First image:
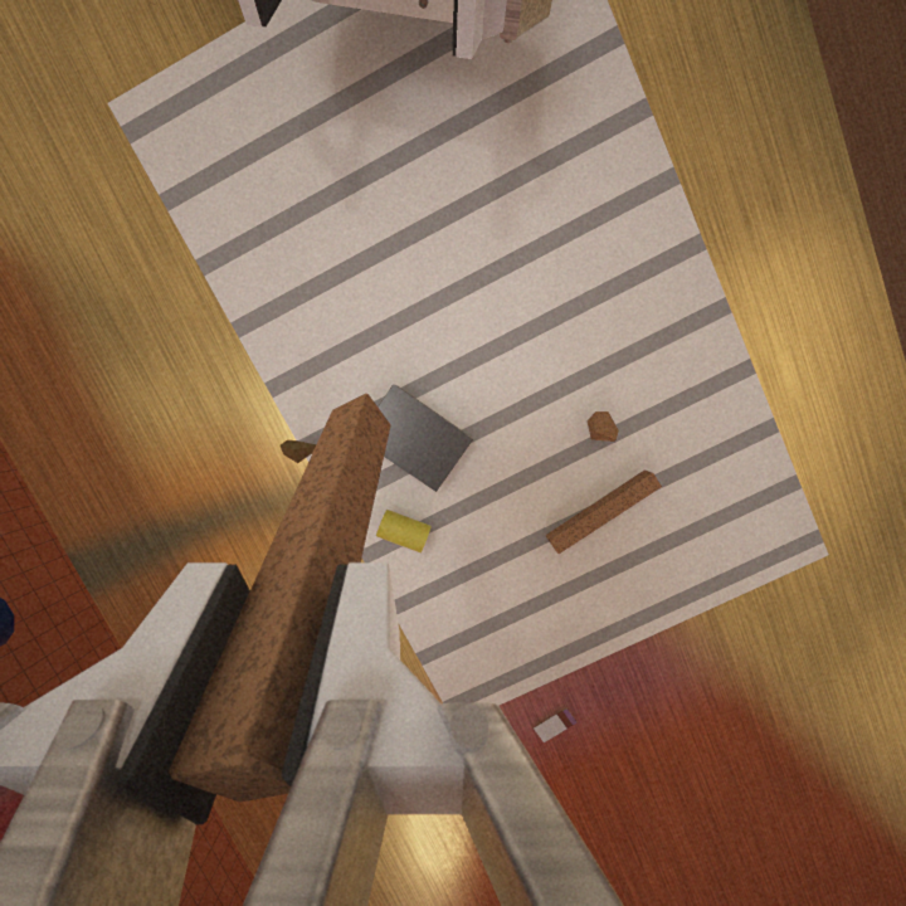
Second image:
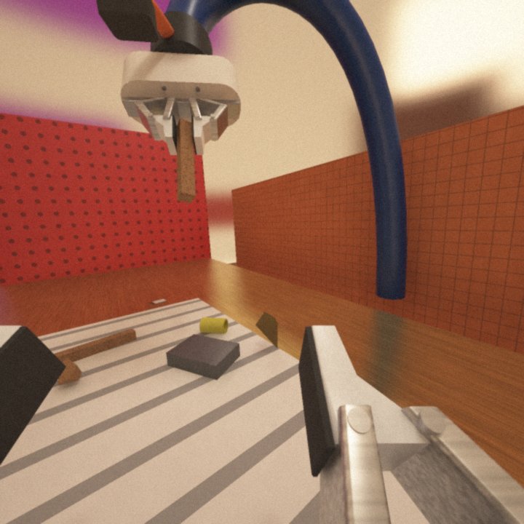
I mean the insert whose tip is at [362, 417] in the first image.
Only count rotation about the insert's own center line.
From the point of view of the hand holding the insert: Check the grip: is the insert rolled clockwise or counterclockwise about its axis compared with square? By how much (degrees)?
counterclockwise, 28°
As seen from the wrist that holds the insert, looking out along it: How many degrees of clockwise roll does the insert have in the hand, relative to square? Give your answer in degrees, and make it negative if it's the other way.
-28
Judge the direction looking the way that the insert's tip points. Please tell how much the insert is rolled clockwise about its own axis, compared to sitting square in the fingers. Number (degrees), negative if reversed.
-28
